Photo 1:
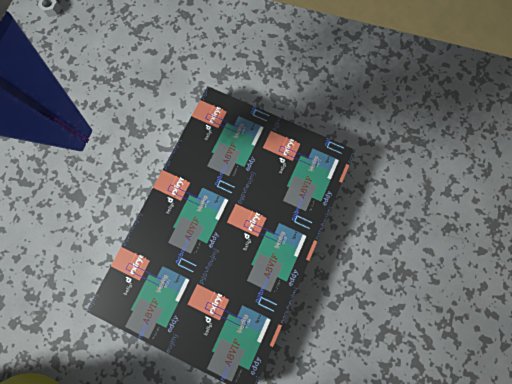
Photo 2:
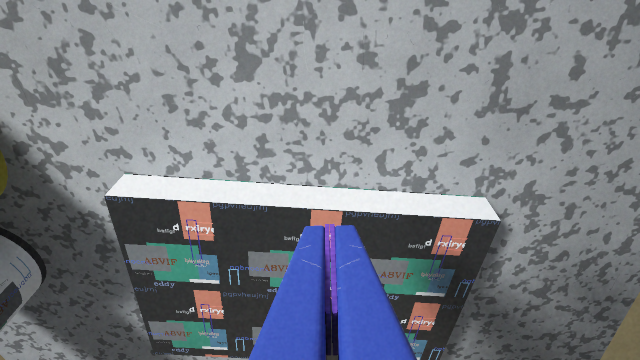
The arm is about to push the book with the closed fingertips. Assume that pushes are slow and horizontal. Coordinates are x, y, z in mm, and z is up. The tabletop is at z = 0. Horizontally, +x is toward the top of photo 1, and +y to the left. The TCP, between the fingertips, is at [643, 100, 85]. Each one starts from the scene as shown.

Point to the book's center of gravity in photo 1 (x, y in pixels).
[228, 227]

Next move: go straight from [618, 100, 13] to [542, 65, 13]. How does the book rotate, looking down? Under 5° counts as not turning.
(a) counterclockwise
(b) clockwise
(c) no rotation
a

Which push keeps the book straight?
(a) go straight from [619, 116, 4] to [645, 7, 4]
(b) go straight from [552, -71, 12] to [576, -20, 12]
(b)

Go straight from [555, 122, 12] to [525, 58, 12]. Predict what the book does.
It slides, and turns counterclockwise by about 25° (seen from above).

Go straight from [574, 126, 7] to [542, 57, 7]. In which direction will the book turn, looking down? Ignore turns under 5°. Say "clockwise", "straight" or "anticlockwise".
anticlockwise

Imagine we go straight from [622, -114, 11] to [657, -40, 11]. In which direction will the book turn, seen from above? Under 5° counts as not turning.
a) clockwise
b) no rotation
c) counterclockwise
c

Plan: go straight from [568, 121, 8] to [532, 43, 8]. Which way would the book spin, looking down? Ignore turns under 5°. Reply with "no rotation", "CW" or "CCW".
CCW

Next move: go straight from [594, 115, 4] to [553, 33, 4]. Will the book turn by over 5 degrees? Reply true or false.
true
